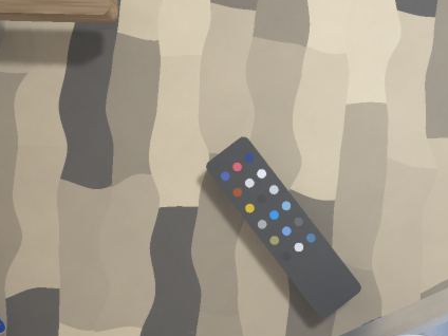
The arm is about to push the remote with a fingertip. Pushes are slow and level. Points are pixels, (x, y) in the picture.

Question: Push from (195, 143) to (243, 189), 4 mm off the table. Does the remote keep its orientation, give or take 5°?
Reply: Yes.
